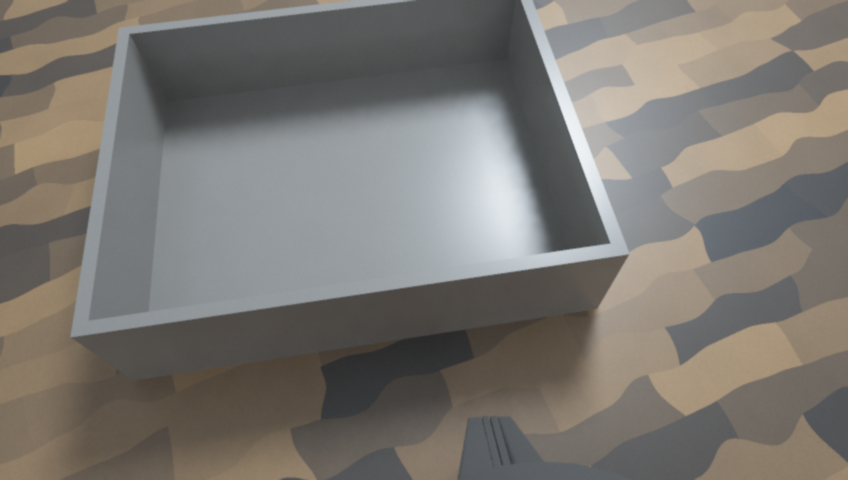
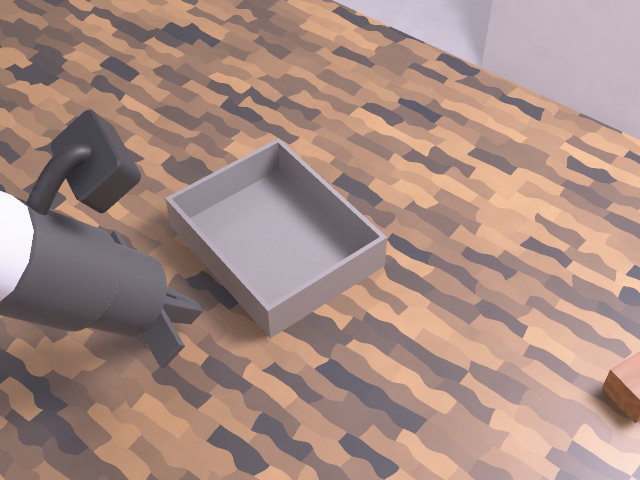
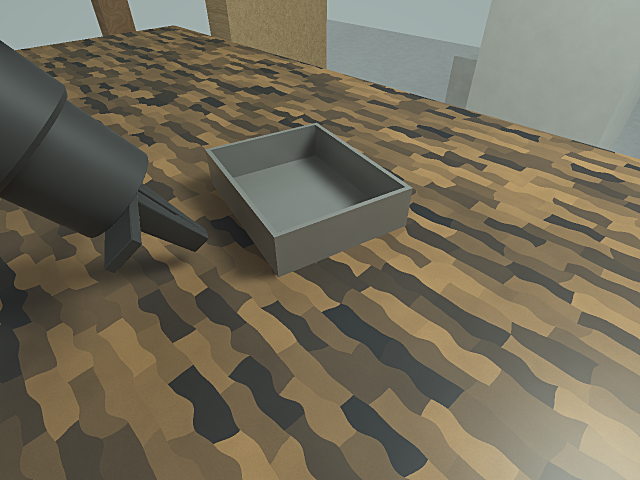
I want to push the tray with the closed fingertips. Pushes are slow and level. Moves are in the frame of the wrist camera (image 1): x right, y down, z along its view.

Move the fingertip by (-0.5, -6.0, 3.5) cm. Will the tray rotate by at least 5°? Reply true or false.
true
